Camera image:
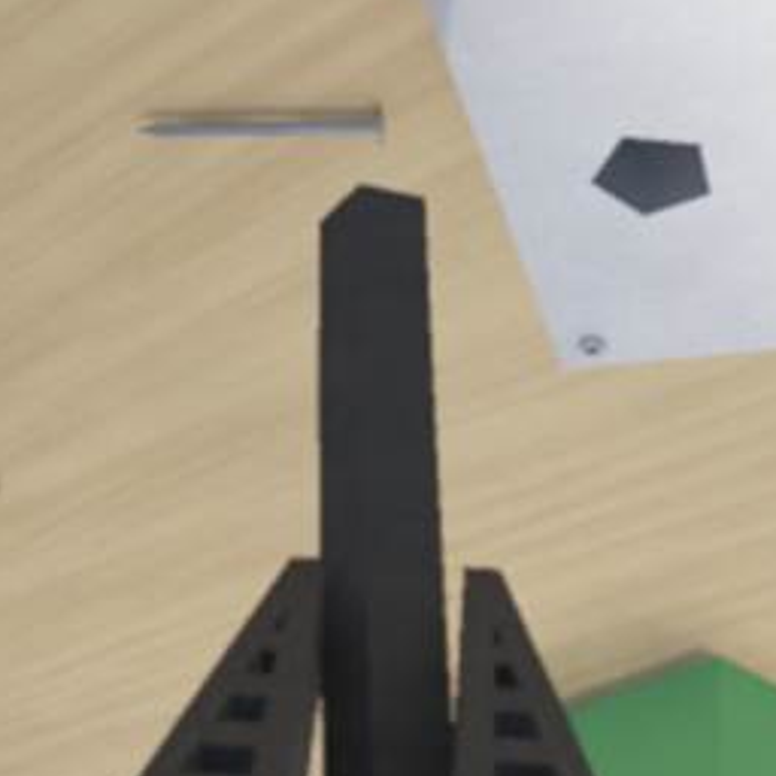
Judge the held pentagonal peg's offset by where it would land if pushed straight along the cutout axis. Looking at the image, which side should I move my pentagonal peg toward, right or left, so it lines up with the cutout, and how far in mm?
Right, 33.5 mm
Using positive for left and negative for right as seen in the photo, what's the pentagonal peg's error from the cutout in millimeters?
+33.5 mm
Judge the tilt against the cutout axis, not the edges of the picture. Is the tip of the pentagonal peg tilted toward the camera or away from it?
away
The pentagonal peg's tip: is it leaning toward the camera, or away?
away
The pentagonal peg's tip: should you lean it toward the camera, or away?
toward
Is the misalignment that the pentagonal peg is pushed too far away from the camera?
No
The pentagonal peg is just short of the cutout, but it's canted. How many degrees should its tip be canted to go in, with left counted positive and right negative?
-6.1°
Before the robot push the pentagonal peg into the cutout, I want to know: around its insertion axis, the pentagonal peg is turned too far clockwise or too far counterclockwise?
Too far clockwise
